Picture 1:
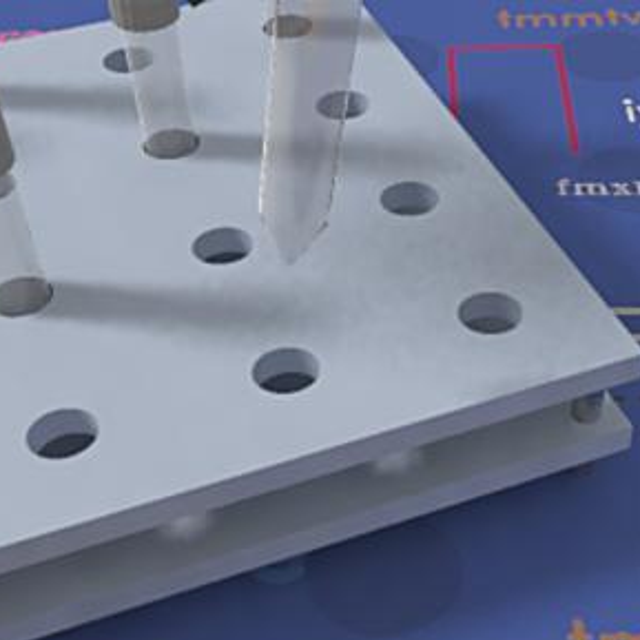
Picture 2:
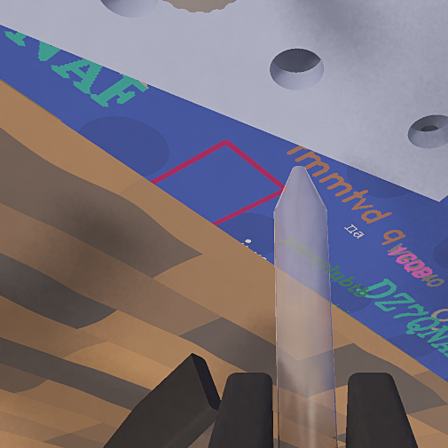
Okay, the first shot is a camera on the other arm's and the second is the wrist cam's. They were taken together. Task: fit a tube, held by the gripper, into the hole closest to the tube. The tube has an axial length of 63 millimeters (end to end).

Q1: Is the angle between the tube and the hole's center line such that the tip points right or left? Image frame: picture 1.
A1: Left
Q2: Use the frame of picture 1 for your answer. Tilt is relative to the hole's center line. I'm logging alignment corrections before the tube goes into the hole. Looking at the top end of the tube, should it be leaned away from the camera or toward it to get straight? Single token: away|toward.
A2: away
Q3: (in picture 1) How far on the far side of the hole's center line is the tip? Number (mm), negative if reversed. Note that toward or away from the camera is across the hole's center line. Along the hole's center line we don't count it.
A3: -2
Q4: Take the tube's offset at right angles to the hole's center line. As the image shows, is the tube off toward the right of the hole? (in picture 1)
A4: Yes
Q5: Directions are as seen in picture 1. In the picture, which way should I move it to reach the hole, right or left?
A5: left
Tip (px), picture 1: (289, 258)
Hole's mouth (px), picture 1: (286, 370)
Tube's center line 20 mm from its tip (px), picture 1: (303, 136)
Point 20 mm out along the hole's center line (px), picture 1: (271, 260)
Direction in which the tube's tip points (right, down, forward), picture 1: [-0.17, 0.54, 0.82]
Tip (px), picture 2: (298, 168)
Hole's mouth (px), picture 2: (296, 70)
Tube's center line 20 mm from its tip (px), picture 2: (302, 276)
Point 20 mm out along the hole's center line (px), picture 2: (298, 149)
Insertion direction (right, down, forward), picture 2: [-0.01, -0.84, 0.54]
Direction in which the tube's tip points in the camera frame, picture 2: [-0.03, -0.94, 0.34]
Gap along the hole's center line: 22 mm
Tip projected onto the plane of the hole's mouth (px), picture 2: (297, 83)
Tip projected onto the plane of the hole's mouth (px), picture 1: (303, 378)
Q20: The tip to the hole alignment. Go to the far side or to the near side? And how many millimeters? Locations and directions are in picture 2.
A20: 3 mm to the near side
